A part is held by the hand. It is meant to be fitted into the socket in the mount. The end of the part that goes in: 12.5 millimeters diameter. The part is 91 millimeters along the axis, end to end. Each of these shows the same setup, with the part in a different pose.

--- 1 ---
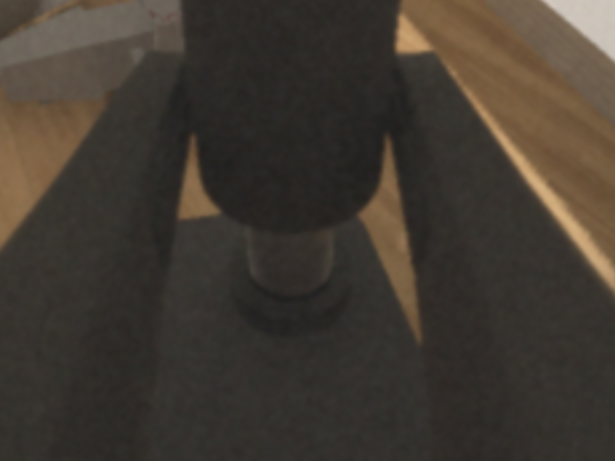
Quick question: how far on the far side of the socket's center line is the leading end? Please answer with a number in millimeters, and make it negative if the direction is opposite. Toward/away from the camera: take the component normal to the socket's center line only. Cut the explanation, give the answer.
0
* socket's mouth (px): [290, 267]
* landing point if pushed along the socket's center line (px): [290, 267]

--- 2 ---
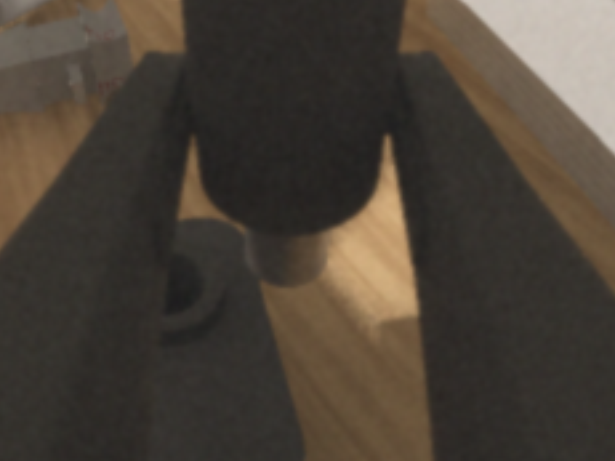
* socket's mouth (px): [166, 283]
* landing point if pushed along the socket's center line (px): [287, 284]

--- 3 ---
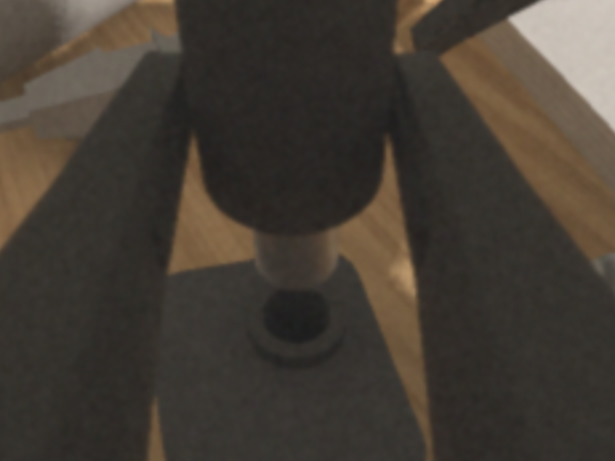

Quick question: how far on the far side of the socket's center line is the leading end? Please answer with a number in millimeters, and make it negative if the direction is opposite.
-5
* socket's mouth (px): [296, 314]
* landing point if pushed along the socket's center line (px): [295, 337]

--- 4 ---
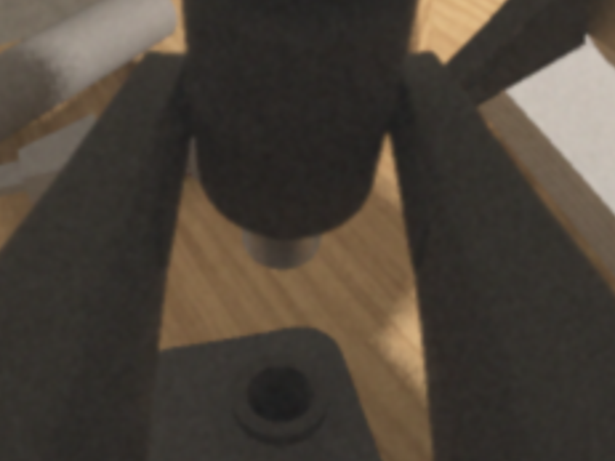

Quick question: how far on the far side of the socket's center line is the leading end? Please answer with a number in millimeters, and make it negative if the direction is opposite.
+9
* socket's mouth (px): [280, 393]
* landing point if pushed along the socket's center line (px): [283, 357]

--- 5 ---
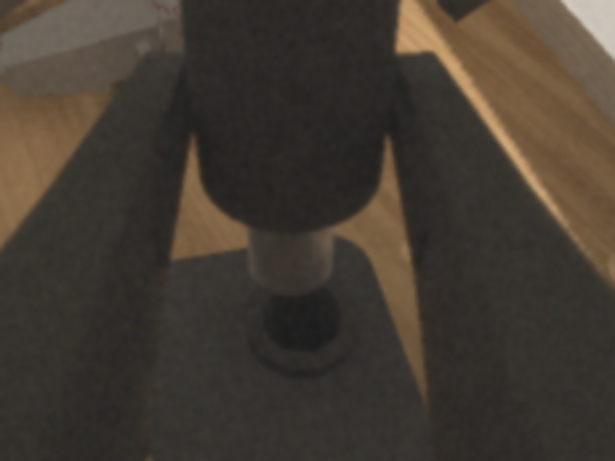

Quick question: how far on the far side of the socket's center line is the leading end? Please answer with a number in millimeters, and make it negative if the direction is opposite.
+3
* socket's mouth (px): [302, 316]
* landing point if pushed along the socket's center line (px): [289, 299]

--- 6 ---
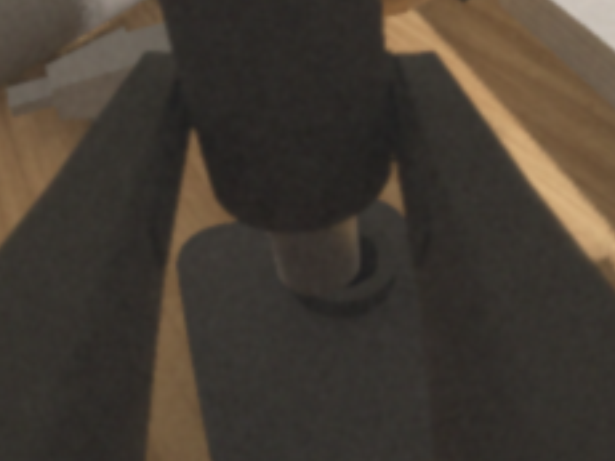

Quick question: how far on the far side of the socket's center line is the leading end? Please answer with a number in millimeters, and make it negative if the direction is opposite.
-10
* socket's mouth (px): [341, 257]
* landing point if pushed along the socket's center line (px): [320, 305]
